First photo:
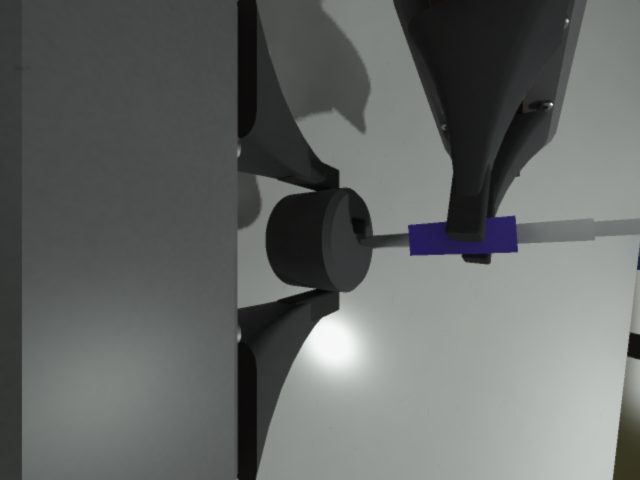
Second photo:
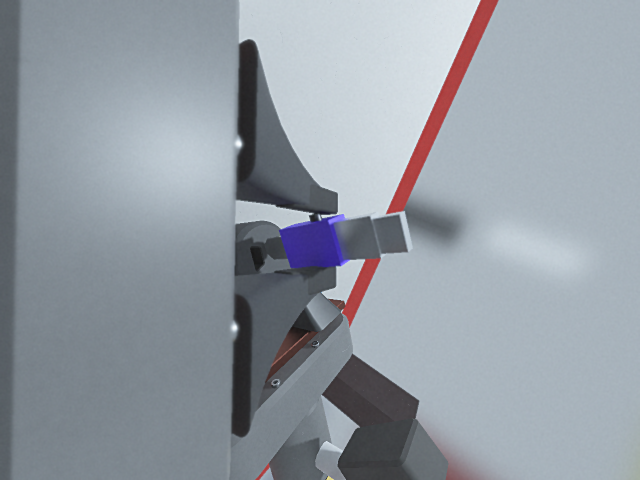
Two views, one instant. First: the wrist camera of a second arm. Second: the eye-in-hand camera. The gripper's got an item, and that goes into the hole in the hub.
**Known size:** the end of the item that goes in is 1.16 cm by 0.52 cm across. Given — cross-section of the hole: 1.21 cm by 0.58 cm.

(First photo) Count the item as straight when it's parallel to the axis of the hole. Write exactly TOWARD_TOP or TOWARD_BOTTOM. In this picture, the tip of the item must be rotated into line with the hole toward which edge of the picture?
TOWARD_TOP

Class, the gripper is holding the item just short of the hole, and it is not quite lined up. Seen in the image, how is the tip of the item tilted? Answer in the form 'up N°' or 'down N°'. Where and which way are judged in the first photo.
down 3°

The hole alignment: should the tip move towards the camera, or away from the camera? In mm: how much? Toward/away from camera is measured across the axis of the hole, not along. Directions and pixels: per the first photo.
2.4 mm towards

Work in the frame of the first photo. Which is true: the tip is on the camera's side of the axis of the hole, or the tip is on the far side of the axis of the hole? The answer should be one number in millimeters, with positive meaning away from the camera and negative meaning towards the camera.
2.4

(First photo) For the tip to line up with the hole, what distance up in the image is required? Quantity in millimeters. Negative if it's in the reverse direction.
6.9

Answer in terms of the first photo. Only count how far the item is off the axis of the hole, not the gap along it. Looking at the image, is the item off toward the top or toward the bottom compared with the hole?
It's off toward the bottom of the image.

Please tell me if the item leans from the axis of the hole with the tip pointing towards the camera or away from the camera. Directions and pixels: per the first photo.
Towards
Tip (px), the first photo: (362, 242)
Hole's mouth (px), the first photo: (358, 225)
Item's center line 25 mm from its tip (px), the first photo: (428, 238)
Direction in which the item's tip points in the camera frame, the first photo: [-0.87, 0.06, 0.49]
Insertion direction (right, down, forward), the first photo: [-0.83, 0.00, 0.56]
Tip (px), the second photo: (267, 248)
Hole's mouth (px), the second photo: (258, 257)
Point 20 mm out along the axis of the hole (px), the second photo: (286, 257)
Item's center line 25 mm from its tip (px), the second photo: (300, 244)
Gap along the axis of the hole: 0.4 mm
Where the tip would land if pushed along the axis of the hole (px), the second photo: (266, 248)
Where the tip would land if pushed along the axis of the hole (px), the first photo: (361, 242)

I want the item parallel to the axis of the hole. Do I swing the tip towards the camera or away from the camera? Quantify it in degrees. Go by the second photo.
5 deg towards

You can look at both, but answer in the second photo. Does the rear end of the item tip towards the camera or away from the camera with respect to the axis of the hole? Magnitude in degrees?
5 deg towards

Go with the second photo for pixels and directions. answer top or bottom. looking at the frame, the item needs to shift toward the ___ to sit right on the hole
bottom

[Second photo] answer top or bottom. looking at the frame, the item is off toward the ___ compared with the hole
top
